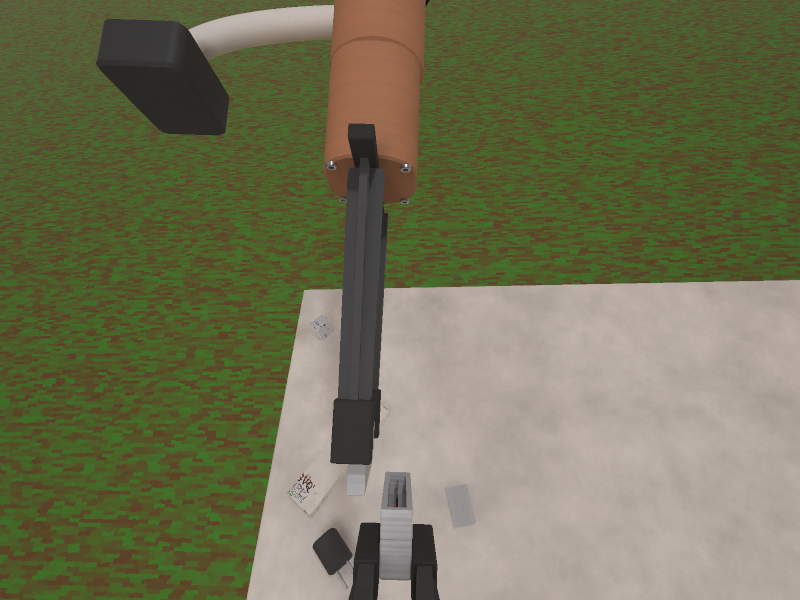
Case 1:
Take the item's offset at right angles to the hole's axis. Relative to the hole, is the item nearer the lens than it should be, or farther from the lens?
Farther
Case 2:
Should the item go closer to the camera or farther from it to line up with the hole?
Closer
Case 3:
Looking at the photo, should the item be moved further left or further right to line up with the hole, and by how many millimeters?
Further right, 15.4 mm
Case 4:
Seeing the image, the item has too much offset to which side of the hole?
The left
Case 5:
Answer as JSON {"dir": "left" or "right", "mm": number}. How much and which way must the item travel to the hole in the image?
{"dir": "right", "mm": 15.4}
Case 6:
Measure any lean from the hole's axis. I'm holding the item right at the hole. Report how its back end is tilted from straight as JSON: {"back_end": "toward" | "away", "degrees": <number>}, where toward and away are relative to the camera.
{"back_end": "toward", "degrees": 1.6}
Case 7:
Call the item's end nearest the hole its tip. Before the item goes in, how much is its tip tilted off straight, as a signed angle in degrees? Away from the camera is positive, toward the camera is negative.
+1.6°
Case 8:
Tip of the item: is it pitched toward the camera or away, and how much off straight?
Away, 1.6°
